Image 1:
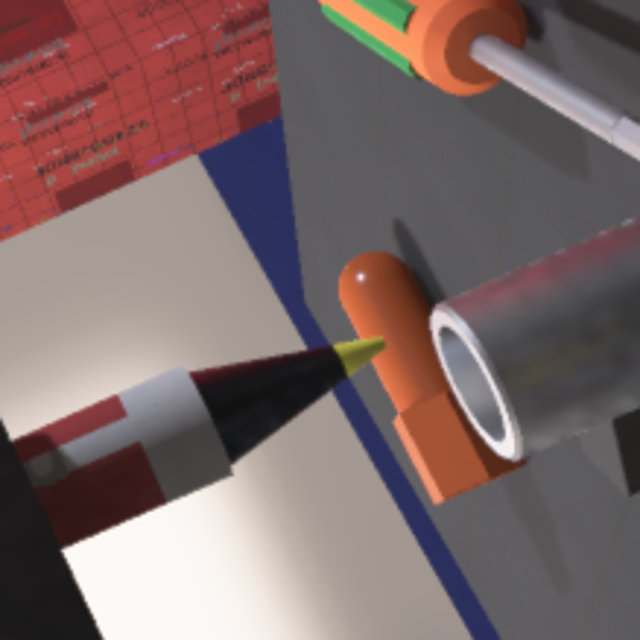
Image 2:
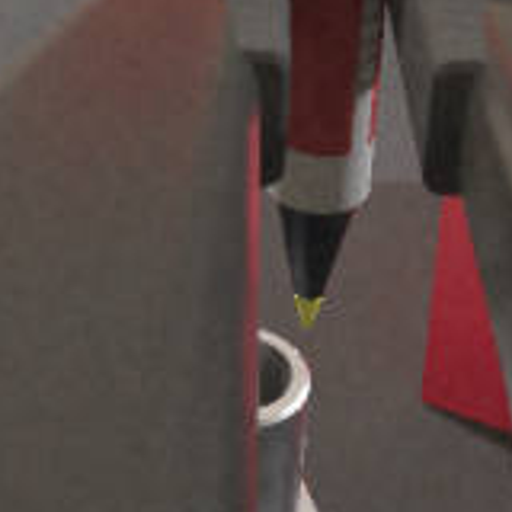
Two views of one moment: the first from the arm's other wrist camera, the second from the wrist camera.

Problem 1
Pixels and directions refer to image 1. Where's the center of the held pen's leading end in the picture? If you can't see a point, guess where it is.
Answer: [383, 342]
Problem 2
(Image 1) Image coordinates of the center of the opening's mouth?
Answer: [471, 383]
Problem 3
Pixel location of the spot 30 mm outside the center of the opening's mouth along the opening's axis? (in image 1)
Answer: [114, 539]
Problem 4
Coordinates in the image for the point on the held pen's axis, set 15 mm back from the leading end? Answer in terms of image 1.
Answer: [203, 421]
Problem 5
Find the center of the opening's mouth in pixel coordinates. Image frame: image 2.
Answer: [239, 372]
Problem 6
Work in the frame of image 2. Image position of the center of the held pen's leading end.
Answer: [305, 324]
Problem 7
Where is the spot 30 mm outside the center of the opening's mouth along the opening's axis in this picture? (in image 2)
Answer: [260, 79]
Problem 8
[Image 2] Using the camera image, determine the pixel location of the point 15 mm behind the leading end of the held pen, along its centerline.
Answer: [317, 180]
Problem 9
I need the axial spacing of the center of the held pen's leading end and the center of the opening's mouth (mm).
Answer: 4.9
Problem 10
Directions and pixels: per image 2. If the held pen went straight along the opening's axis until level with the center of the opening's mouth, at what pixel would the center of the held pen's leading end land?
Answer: [301, 370]
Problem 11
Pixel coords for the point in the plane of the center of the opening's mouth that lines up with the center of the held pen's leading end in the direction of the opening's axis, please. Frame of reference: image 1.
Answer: [443, 315]
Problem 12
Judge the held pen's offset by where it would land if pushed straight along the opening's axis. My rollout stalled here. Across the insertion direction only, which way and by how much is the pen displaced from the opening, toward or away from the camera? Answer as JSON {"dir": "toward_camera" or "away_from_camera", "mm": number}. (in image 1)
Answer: {"dir": "toward_camera", "mm": 1.9}
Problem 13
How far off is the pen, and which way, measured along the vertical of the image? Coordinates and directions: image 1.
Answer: 5.5 mm toward the top
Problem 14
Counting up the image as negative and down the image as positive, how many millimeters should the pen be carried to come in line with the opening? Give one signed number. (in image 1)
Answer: +5.5 mm
